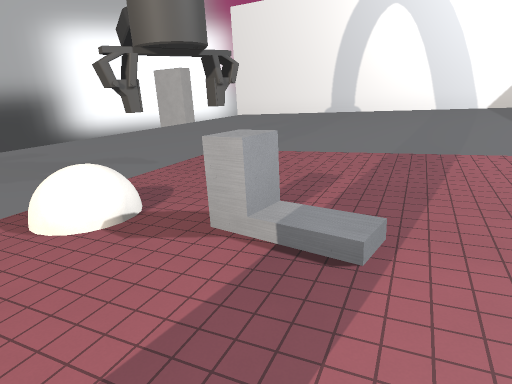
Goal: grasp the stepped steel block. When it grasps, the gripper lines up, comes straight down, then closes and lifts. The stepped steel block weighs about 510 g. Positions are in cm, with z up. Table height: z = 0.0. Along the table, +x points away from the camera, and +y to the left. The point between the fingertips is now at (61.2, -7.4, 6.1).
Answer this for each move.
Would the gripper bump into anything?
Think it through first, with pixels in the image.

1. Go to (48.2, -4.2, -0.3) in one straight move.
Path of the gripper's tip: (178, 109) to (101, 215)
Height above the table: 6.1 cm to -0.3 cm
After 9.2 cm, a finger hits the dome at (72, 178).
Answer: Yes.
